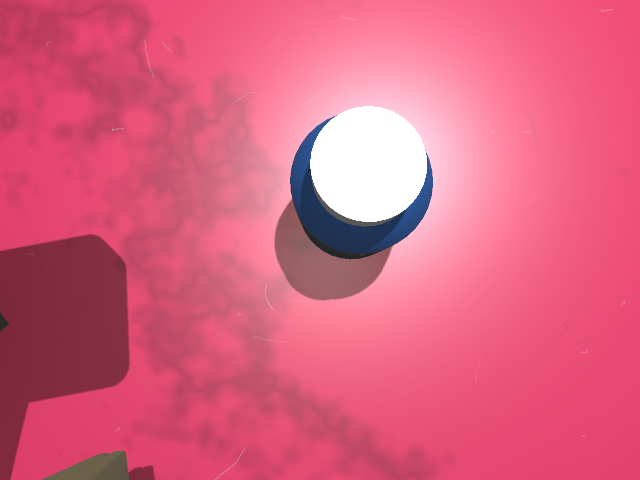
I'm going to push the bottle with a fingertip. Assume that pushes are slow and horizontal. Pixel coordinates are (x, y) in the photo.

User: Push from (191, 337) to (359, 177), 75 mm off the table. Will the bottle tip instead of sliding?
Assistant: Yes
